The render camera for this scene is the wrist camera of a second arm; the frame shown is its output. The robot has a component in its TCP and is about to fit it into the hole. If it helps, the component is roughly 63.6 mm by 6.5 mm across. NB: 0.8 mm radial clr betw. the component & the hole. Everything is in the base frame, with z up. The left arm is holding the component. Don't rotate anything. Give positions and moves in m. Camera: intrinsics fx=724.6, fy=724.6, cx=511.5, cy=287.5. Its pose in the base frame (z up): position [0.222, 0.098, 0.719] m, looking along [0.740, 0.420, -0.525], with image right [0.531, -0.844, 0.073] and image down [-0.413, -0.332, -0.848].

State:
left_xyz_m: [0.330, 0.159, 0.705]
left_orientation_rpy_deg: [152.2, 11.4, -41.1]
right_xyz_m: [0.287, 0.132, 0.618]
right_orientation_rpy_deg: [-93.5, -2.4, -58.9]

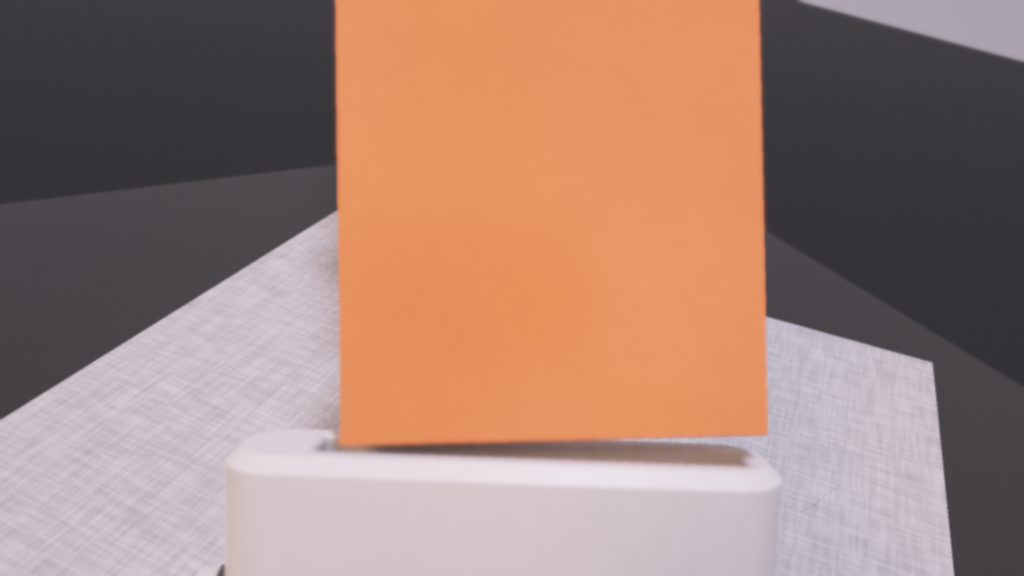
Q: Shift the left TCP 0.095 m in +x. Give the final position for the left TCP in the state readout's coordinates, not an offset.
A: [0.425, 0.159, 0.705]

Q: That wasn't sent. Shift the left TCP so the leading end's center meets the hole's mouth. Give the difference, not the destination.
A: [-0.002, 0.003, -0.003]
